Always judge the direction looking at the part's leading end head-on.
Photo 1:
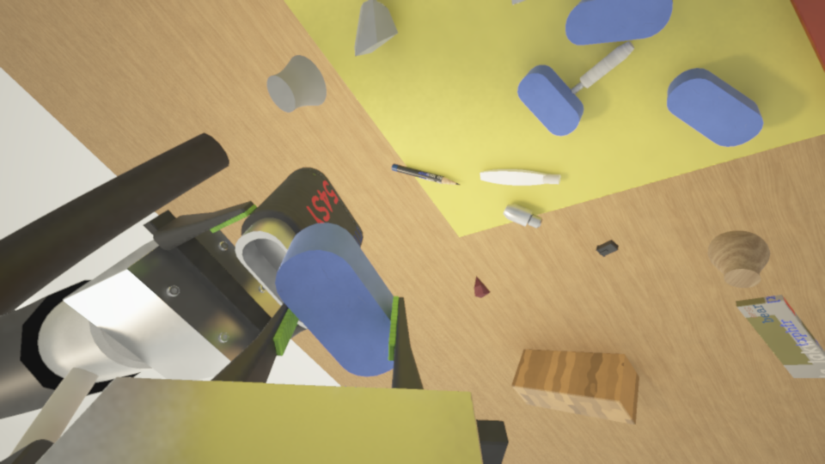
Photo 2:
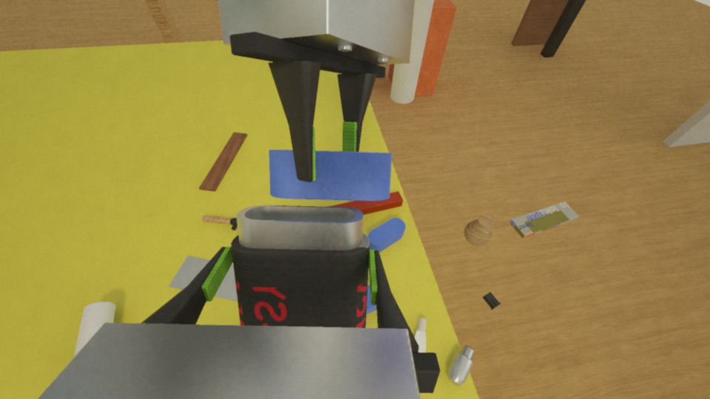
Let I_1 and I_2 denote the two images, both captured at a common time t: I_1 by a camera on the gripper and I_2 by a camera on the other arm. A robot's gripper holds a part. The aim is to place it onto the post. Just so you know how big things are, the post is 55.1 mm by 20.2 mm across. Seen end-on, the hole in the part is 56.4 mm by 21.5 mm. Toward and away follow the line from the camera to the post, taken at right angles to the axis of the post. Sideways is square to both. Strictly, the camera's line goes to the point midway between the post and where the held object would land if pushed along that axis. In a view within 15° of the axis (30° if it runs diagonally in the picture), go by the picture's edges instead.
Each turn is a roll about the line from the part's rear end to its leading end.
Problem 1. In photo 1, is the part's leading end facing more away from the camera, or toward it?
Away
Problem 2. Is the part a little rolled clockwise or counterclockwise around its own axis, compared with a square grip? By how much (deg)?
30 degrees clockwise
